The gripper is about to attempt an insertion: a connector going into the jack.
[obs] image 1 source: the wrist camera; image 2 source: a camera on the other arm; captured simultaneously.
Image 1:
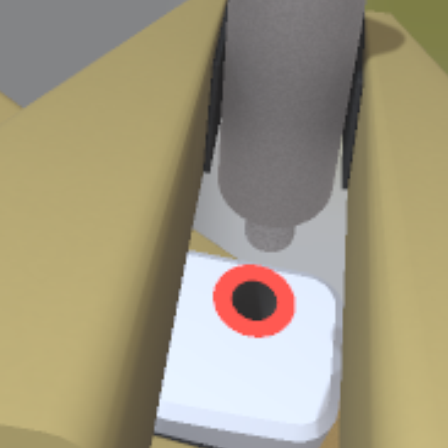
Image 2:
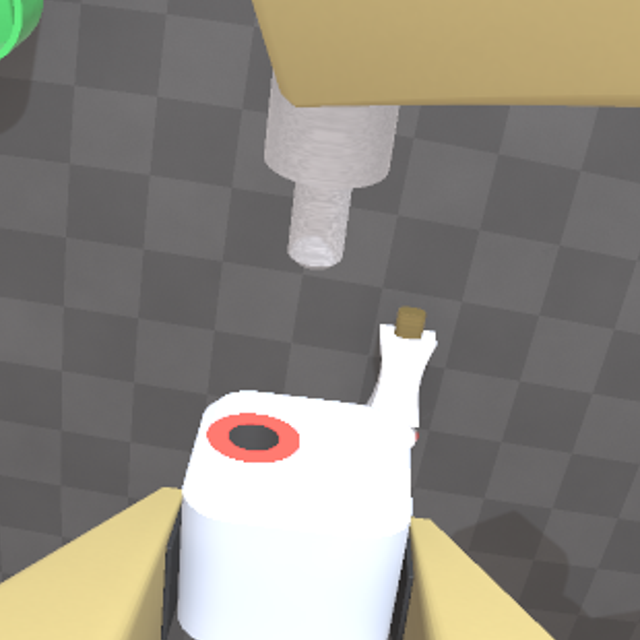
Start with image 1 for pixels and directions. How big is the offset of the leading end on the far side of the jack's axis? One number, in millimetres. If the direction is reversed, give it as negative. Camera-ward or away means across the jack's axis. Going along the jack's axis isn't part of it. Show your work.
Image 1: leading end at [269, 235], jack at [254, 300]
Image 2: leading end at [314, 260], jack at [253, 437]
Let g be the gap along the axis, d the offset away from image 1's camera, and s the offset to the right in image 1
s ≈ -1.1 mm
In image 1 it looks 7.4 mm out along the axis: 0.5 g + 0.86 d + 0.01 s = 7.4
In image 2 it looks 18.3 mm out along the axis: 0.85 g + 0.14 d + 0.5 s = 18.3
Solving: g = 23.0 mm, d = -4.7 mm
So: -4.7
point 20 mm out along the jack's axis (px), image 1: [285, 219]
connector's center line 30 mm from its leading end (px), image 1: [289, 63]
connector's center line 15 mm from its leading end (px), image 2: [331, 122]
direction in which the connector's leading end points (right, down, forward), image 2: [-0.14, 0.79, 0.60]
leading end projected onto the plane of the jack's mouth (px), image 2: [291, 451]
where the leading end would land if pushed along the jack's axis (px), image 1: [234, 327]
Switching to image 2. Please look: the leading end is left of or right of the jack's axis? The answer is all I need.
right
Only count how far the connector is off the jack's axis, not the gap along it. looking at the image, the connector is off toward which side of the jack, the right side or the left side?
the right side
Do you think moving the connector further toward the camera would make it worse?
Yes
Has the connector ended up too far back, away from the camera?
No
